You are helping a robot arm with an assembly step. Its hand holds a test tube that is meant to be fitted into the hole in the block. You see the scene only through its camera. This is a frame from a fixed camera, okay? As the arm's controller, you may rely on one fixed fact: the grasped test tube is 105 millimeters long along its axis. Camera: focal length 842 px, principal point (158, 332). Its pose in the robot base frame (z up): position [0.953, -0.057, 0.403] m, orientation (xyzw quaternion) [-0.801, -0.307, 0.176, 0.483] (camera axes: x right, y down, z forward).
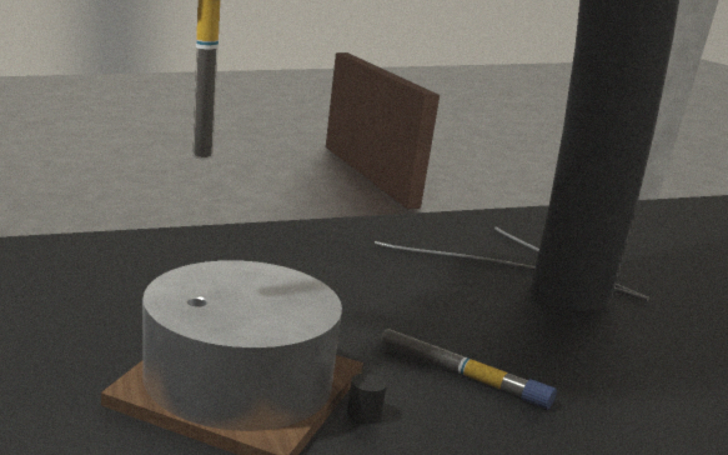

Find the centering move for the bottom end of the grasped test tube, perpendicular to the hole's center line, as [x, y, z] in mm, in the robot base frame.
[0.1, 0.1, 0.0]
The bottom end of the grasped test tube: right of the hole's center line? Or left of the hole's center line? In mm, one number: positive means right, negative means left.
-0.1
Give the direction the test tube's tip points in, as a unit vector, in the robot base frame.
[0.00, 0.00, -1.00]
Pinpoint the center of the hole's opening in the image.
(197, 301)
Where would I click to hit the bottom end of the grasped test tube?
(202, 156)
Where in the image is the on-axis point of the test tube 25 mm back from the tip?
(204, 105)
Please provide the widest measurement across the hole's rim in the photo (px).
20
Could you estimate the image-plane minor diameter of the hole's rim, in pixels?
9
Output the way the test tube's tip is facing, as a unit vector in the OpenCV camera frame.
[-0.02, 0.88, 0.47]
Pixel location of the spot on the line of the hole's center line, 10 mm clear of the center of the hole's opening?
(197, 285)
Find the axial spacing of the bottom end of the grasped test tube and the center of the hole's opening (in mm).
80.0
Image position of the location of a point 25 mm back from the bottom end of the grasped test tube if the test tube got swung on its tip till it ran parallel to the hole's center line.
(204, 105)
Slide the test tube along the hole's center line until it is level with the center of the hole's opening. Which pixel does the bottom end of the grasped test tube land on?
(197, 301)
